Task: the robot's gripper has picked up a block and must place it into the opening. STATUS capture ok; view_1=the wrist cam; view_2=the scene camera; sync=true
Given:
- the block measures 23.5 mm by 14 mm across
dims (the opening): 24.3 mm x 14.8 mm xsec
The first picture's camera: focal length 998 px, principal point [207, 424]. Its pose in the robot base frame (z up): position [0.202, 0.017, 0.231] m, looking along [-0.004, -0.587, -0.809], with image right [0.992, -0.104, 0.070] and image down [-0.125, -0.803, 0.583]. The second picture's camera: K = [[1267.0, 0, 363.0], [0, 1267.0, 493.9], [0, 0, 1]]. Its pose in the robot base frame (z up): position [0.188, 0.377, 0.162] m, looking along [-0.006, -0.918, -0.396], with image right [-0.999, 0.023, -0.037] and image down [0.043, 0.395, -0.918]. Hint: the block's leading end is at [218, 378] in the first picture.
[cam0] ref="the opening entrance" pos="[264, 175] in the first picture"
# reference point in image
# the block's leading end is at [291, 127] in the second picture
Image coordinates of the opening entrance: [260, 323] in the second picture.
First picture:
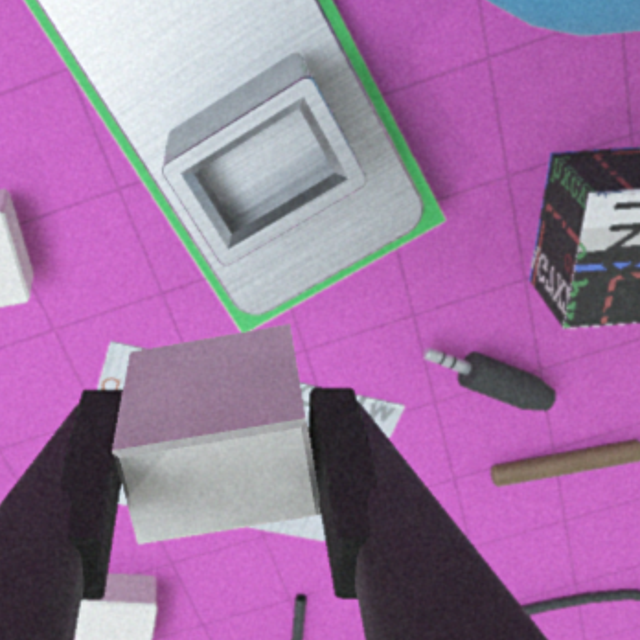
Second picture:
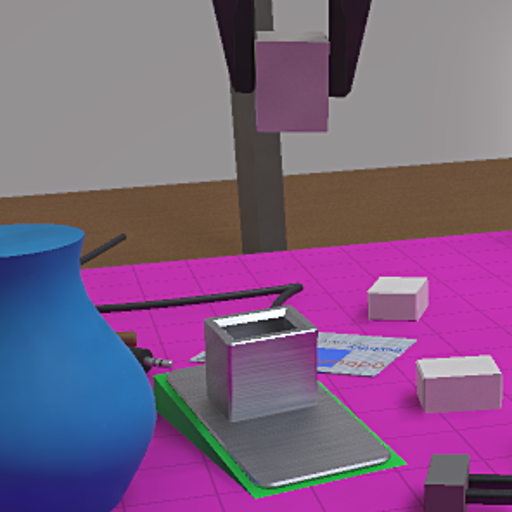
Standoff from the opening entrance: 66.3 mm
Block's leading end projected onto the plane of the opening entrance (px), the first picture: [217, 236]

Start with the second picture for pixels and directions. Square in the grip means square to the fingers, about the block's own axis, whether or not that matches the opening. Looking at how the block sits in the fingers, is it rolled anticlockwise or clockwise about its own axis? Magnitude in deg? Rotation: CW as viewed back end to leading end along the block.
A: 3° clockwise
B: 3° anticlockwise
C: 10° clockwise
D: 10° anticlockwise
D
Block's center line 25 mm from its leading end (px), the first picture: [218, 465]
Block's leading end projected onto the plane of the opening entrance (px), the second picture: [291, 311]
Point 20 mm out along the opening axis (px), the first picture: [269, 204]
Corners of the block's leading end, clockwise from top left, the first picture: [136, 353], [285, 327], [298, 402], [154, 426]

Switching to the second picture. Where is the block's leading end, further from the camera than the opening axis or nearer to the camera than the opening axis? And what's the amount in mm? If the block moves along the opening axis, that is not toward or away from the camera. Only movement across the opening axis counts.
Further, 11.1 mm

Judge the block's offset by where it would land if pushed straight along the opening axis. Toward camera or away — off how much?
11.1 mm away from the camera.
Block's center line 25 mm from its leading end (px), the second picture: [291, 50]
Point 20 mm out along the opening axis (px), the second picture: [259, 270]

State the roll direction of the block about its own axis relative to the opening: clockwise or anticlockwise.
Clockwise

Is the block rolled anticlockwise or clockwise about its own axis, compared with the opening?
Clockwise

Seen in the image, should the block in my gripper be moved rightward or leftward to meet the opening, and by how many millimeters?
Leftward, 11.2 mm
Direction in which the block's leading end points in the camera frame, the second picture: [-0.03, 0.86, 0.51]
